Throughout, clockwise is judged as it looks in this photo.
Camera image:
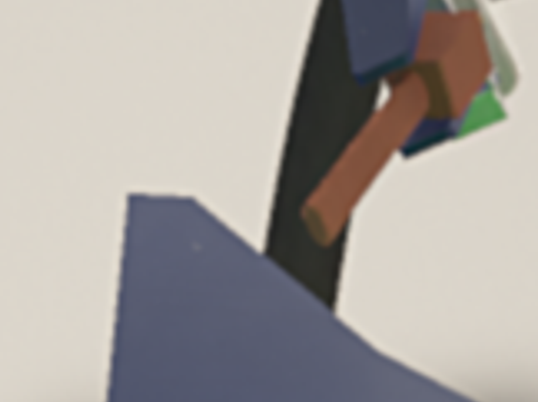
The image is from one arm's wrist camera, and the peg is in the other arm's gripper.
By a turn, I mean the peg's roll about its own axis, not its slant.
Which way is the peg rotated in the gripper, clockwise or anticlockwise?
Clockwise
